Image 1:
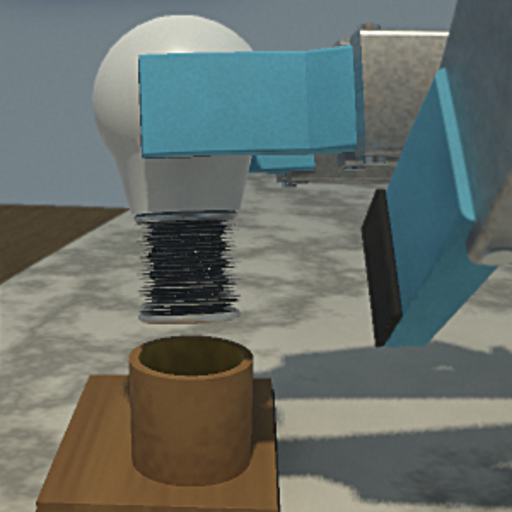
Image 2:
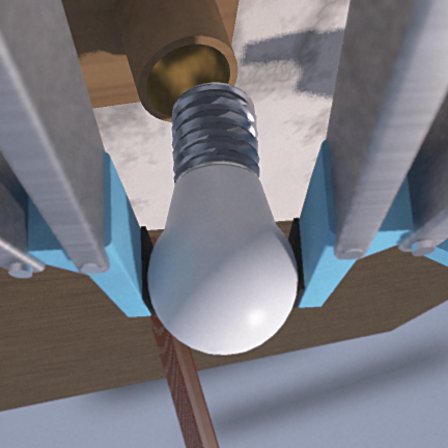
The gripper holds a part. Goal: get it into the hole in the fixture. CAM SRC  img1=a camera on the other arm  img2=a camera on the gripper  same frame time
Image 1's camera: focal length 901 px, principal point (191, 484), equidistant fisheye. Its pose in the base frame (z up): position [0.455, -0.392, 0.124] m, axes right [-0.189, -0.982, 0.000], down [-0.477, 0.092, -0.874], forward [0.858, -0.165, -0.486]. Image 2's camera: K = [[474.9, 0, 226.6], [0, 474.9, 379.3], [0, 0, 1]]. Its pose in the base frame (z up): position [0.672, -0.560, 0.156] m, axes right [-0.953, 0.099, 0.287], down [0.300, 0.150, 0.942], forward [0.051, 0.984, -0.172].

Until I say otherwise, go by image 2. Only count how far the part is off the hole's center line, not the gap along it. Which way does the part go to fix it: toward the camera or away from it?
Toward the camera, 1.5 mm.

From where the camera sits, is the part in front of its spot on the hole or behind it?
behind

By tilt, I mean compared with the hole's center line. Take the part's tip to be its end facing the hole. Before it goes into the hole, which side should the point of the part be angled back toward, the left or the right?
It should be angled back toward the left.
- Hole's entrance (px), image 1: (191, 356)
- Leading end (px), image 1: (189, 319)
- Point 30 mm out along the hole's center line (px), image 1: (191, 240)
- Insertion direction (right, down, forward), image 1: [0.00, 0.87, 0.49]
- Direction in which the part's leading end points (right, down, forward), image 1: [0.04, 0.96, 0.27]
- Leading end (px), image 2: (213, 112)
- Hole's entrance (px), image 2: (188, 83)
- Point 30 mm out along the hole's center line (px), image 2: (216, 168)
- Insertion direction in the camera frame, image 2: [-0.29, -0.94, 0.17]
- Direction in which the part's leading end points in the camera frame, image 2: [-0.05, -0.99, 0.16]
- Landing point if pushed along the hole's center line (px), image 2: (203, 81)
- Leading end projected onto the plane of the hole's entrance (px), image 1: (189, 362)
